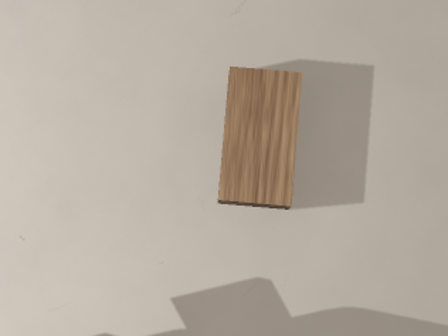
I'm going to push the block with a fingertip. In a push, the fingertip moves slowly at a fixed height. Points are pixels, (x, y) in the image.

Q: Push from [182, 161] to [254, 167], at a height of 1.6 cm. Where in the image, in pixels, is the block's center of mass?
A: [259, 138]

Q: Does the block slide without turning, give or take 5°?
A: No
